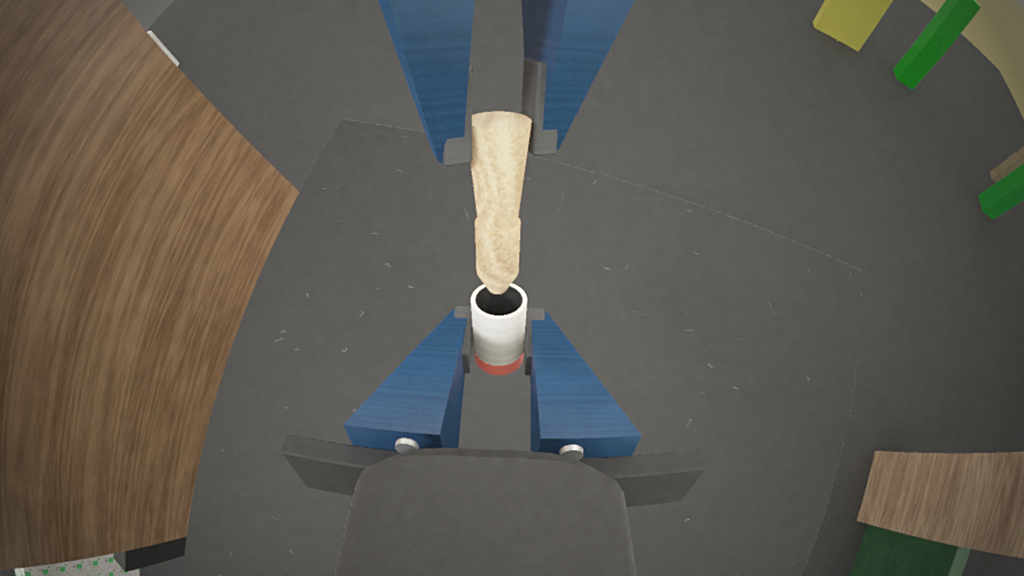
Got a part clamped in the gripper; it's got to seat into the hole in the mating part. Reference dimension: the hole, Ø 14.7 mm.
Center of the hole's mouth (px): (499, 299)
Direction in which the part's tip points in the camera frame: [-0.03, 0.78, 0.63]

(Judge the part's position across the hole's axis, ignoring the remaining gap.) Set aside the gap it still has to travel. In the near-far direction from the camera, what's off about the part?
It's too far from the camera.

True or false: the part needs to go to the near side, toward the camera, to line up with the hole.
True
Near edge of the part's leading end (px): (497, 294)
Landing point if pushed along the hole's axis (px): (497, 293)
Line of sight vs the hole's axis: 48°
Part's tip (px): (497, 288)
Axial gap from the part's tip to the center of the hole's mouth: 2.1 mm
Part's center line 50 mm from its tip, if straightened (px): (498, 137)
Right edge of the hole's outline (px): (522, 299)

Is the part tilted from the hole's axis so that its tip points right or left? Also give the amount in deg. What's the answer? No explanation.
0°

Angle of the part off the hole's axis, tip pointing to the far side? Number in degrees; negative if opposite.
0
